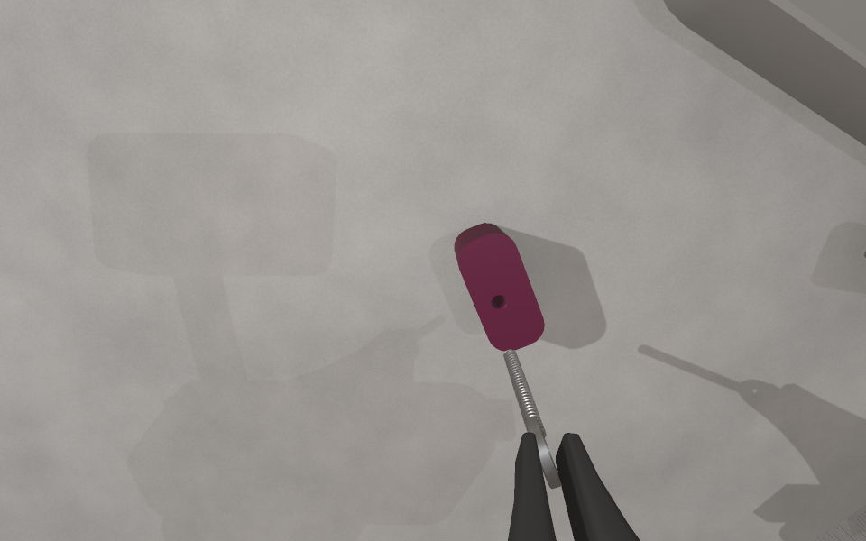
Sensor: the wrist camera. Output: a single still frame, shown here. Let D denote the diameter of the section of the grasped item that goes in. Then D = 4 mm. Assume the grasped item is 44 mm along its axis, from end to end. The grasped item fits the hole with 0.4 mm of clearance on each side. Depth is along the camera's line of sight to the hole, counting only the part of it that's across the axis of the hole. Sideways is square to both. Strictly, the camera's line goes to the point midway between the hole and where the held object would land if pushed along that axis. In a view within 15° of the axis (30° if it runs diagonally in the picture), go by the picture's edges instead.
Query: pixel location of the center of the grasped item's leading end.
[509, 354]
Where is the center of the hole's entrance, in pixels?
[499, 302]
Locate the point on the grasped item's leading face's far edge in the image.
[512, 359]
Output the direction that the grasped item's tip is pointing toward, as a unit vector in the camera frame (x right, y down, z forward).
[-0.02, -0.37, 0.93]
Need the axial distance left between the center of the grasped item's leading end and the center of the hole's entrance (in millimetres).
24 mm
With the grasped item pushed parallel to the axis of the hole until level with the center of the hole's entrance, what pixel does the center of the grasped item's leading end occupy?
[497, 324]
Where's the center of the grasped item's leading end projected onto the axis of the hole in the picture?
[512, 329]
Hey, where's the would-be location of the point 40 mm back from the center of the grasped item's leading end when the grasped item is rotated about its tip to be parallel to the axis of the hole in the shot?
[546, 443]
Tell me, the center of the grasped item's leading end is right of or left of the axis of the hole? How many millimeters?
Left, 4 mm
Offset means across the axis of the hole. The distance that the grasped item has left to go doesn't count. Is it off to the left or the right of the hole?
left
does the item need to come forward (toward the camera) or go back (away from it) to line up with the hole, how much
forward, 7 mm
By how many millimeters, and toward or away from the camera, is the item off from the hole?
7 mm away from the camera.
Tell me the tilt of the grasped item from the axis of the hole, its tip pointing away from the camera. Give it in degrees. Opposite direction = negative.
-7
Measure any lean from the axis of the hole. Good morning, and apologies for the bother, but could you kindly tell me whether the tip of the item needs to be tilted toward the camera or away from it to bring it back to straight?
Away
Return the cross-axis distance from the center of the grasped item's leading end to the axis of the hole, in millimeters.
8 mm
